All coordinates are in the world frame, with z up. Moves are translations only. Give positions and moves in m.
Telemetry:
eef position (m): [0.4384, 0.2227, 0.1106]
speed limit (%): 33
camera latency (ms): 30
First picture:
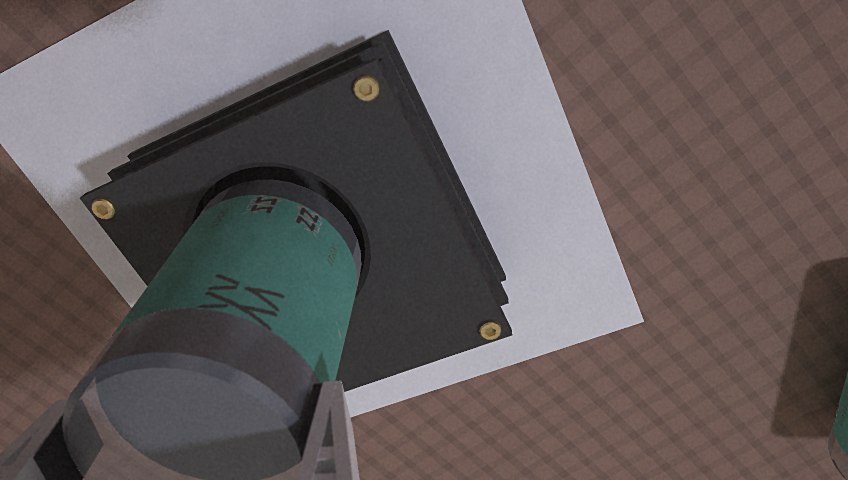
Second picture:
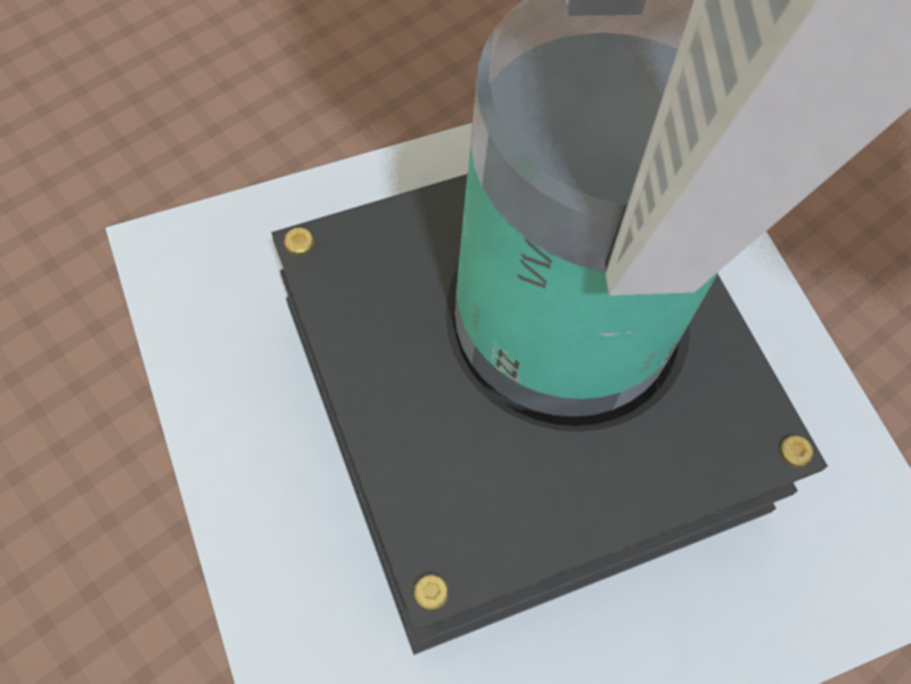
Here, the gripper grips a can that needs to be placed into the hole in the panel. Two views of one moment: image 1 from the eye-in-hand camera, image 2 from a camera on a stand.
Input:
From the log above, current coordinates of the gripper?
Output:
[0.4384, 0.2227, 0.1106]
